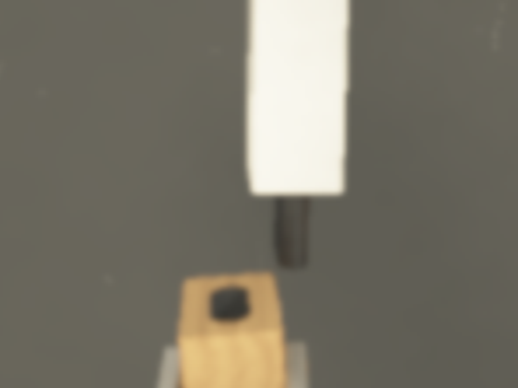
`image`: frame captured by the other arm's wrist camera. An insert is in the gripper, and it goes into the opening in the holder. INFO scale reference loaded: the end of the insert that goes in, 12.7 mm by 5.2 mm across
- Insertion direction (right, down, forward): [0.06, 0.99, 0.12]
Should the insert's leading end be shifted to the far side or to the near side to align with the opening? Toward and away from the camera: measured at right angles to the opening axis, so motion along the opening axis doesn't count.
Near side
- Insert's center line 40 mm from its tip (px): [294, 25]
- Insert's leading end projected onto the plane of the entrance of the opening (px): [290, 268]
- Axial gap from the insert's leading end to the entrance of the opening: 2.1 mm
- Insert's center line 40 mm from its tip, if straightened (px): [275, 26]
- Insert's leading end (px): [290, 256]
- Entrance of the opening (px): [229, 303]
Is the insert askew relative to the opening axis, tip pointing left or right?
Left
